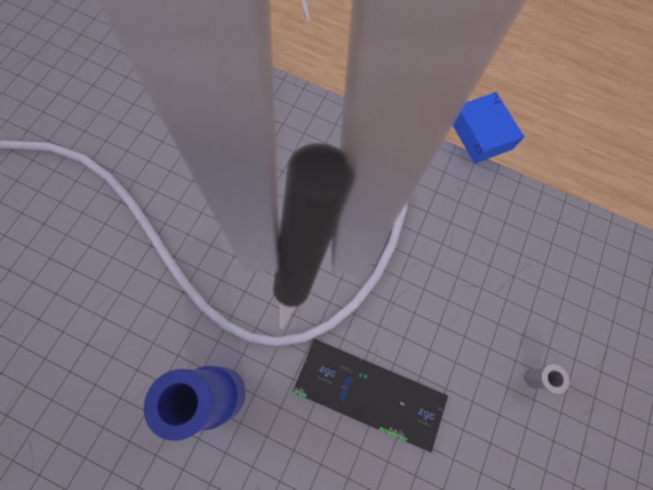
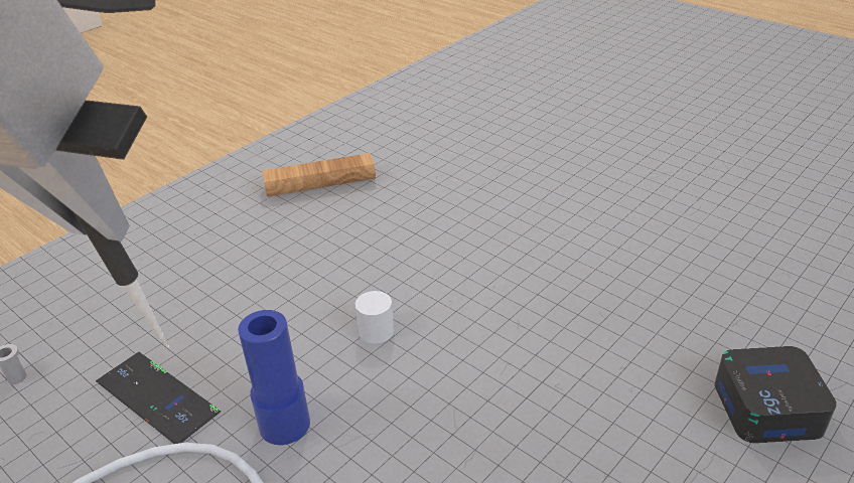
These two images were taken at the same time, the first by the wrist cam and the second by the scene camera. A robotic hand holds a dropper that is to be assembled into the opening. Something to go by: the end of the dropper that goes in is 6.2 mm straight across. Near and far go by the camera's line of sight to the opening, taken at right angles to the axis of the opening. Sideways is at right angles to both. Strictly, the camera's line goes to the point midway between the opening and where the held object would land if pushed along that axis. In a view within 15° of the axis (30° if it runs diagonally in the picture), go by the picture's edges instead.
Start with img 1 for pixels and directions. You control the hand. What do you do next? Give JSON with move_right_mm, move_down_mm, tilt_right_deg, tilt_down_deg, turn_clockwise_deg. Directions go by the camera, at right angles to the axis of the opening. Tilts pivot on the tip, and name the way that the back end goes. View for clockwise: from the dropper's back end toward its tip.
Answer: {"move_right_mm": -34.9, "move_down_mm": 26.1, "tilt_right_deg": -6, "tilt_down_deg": 6, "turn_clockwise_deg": 0}
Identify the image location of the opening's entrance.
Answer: (177, 404)
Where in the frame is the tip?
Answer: (281, 326)
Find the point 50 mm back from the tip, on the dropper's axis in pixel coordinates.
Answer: (293, 283)
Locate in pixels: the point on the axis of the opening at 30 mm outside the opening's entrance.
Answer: (146, 411)
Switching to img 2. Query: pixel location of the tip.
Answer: (167, 346)
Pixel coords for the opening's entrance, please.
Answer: (262, 325)
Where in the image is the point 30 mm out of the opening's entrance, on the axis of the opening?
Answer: (251, 276)
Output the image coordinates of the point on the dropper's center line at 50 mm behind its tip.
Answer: (122, 269)
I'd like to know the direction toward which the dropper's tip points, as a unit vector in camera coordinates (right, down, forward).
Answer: [0.16, 0.74, 0.65]
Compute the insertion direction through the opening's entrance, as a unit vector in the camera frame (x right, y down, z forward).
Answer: [0.04, 0.80, 0.60]
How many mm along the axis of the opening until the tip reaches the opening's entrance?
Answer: 2.3 mm
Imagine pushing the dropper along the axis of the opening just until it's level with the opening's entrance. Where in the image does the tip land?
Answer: (169, 350)
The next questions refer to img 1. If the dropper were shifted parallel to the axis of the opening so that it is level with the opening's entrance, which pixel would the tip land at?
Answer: (282, 327)
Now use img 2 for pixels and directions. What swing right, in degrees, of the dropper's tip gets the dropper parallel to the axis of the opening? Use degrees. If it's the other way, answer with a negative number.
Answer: -8.4
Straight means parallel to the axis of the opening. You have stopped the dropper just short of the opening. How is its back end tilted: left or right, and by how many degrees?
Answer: Left, 8.4°
